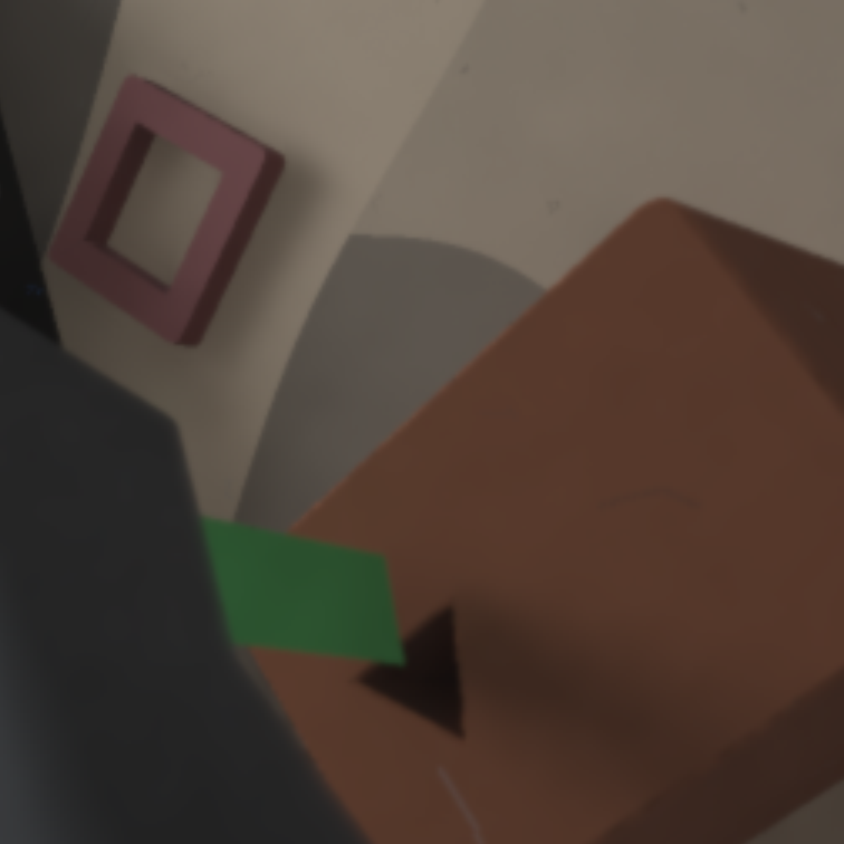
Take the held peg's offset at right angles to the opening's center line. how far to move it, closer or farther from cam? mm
closer, 3 mm
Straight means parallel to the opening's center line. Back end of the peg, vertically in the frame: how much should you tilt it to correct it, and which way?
4°, down
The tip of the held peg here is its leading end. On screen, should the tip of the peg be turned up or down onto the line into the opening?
up
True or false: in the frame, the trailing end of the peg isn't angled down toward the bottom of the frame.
True
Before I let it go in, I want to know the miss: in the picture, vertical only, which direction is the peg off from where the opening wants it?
Up
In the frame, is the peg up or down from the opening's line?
It's up from the line in the frame.
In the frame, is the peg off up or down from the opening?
up
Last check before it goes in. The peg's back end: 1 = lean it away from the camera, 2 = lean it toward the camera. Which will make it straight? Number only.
1
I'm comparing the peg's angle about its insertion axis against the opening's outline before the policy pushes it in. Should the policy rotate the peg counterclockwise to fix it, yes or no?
No.
